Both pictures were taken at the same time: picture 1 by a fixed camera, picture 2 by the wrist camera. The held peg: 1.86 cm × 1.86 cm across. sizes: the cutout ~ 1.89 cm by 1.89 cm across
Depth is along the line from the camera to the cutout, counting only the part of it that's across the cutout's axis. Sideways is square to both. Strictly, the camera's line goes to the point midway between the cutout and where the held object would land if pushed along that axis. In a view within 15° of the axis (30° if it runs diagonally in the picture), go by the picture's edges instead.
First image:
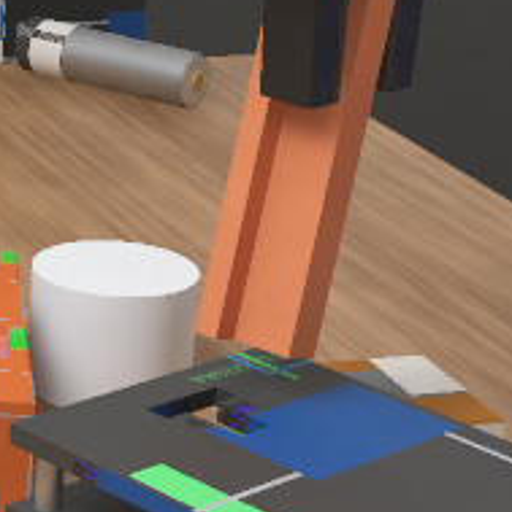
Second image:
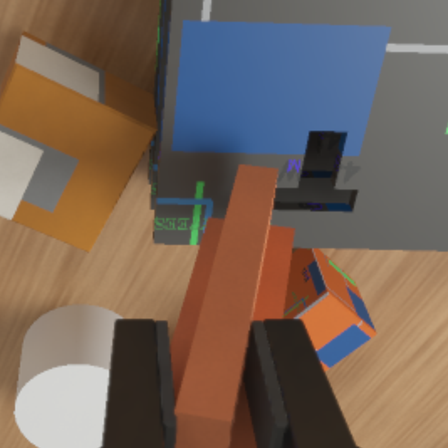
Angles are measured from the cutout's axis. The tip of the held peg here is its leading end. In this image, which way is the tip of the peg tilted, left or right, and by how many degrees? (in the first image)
Left, 7 degrees

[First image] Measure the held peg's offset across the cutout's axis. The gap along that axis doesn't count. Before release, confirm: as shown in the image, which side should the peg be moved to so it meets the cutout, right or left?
Left

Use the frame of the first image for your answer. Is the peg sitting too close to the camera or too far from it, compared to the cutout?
Too far

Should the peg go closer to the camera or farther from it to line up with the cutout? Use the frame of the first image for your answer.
Closer

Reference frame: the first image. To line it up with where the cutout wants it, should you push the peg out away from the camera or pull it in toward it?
Pull in

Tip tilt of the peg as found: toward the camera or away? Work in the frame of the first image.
As found, the tip is tilted 12° toward the camera.

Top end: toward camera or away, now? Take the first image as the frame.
away
